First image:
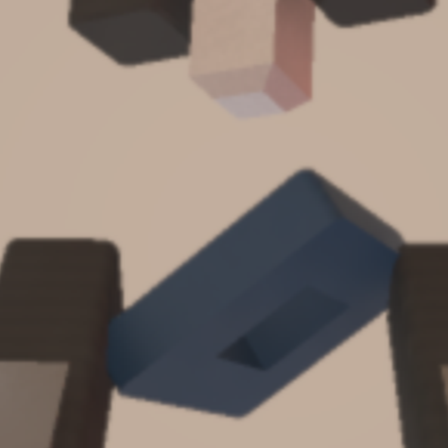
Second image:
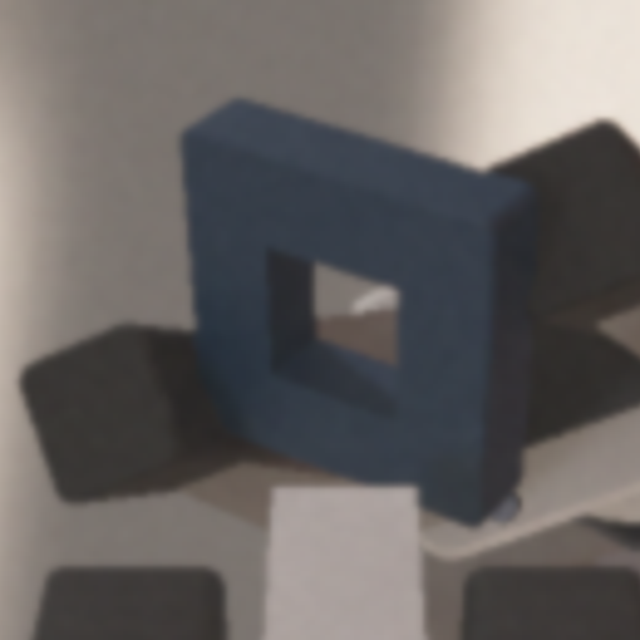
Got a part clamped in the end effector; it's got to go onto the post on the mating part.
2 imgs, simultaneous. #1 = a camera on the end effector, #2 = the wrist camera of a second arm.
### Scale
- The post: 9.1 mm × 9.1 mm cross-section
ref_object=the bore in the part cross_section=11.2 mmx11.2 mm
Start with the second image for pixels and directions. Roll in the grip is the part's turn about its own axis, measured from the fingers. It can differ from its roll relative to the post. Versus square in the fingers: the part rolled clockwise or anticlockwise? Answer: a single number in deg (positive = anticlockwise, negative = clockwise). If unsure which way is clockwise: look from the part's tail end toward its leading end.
30

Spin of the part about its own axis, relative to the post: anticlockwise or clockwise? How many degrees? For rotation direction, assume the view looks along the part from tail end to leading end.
0°

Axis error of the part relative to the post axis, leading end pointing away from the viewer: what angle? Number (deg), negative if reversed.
4

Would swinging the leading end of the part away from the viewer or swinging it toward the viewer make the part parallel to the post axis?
Toward

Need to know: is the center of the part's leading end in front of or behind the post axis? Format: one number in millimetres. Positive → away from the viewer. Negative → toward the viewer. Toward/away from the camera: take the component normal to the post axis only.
-5.1

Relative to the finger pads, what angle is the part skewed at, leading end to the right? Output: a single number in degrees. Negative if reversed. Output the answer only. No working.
-29

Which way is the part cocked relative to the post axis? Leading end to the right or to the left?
Left
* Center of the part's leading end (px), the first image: [255, 282]
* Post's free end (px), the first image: [249, 105]
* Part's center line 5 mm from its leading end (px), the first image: [280, 321]
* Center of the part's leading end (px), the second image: [331, 334]
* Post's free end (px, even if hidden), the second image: [344, 527]
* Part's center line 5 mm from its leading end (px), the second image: [369, 303]
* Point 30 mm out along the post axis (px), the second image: [344, 306]
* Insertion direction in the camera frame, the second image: [0.00, 0.57, -0.82]
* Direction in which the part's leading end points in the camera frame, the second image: [-0.56, 0.52, -0.65]
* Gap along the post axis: 16.7 mm
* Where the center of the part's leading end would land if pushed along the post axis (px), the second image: [329, 464]
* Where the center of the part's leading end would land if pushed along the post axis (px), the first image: [263, 126]
